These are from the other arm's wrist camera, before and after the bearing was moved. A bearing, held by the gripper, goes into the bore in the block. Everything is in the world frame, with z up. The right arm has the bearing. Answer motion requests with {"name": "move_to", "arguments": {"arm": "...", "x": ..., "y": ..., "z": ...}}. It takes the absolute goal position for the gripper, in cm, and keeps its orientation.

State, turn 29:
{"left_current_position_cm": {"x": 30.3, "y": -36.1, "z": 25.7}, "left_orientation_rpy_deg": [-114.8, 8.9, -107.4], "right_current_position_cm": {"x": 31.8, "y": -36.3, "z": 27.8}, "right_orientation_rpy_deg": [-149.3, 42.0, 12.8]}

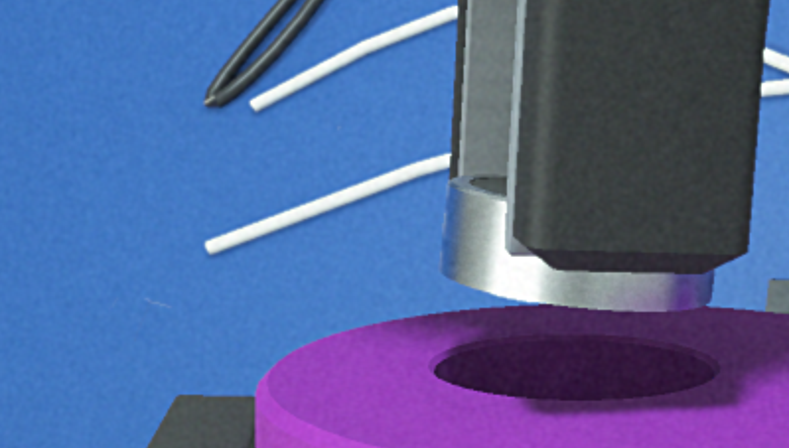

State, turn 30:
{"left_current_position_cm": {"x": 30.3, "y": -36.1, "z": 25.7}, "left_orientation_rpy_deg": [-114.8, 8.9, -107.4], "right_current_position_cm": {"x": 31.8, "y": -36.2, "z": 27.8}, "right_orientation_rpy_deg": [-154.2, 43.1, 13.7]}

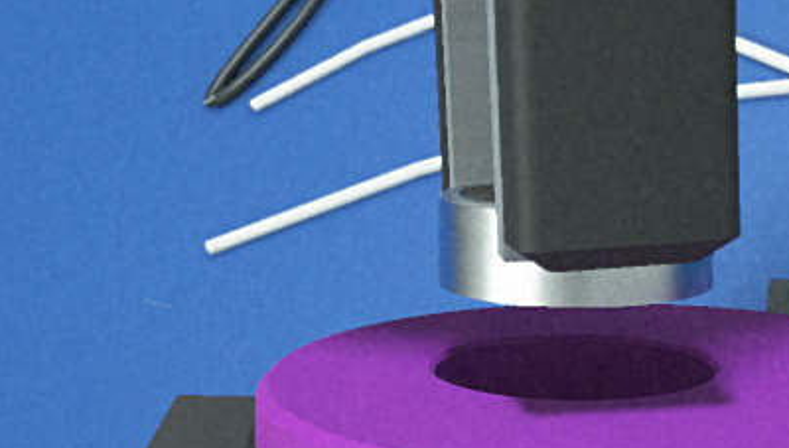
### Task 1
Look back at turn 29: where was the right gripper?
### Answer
{"x": 31.8, "y": -36.3, "z": 27.8}
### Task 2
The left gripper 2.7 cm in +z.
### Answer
{"name": "move_to", "arguments": {"arm": "left", "x": 30.3, "y": -36.1, "z": 28.4}}
